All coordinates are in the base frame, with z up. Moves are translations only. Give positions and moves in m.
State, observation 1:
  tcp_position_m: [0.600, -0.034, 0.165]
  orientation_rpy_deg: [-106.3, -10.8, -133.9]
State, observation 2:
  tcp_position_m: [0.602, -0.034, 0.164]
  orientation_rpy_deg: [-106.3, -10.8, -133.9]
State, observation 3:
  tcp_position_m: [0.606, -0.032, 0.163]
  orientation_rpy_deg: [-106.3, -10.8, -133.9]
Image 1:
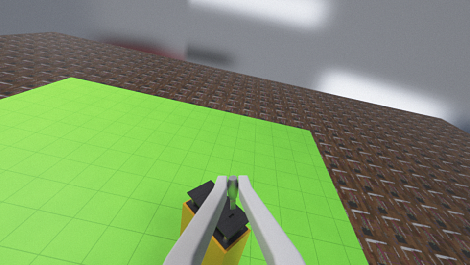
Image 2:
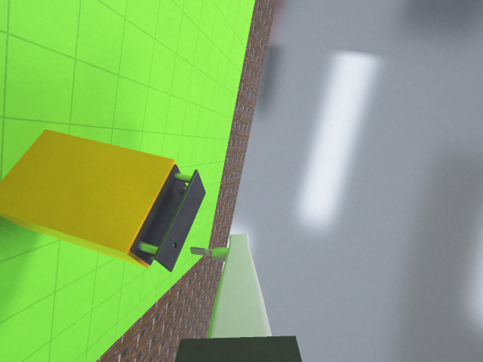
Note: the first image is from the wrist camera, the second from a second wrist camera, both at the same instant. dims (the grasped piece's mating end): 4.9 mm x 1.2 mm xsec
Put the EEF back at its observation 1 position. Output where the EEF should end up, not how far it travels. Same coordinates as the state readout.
[0.600, -0.034, 0.165]

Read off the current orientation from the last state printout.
[-106.3, -10.8, -133.9]

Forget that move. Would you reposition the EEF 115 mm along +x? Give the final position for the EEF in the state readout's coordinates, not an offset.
[0.721, -0.032, 0.163]
